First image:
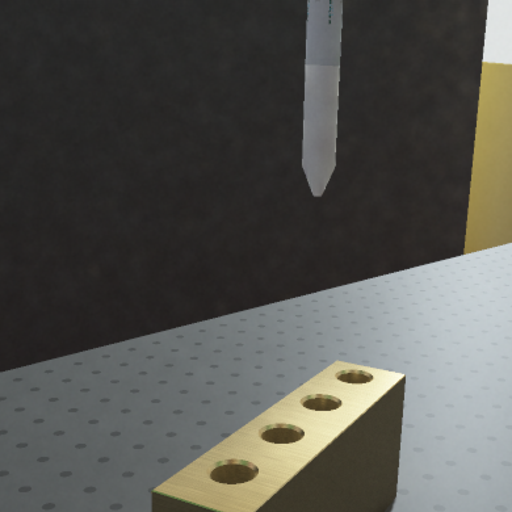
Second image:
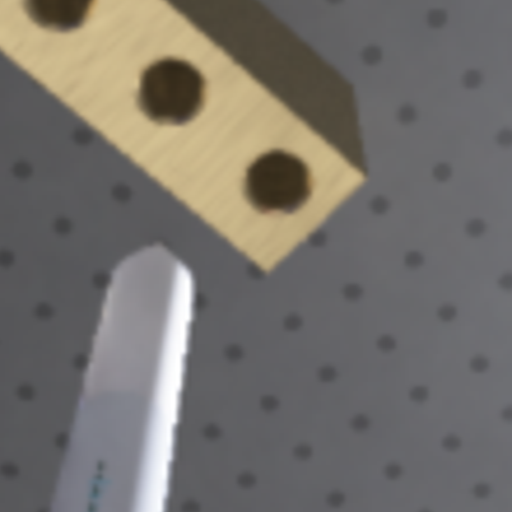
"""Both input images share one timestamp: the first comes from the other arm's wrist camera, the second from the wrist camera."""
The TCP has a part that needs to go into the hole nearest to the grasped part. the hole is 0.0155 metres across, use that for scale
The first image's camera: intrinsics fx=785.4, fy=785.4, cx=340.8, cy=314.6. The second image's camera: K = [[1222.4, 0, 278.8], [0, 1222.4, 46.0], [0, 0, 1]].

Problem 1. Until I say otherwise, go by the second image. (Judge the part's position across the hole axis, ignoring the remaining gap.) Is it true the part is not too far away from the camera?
Yes

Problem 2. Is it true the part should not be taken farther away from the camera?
No

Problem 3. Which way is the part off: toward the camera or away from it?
Toward the camera, 4.8 mm.

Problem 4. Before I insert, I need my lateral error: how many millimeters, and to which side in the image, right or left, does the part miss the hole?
4.4 mm, right

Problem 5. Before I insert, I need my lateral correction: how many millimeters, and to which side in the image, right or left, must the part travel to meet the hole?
4.4 mm, left

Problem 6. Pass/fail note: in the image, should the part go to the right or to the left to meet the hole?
To the left
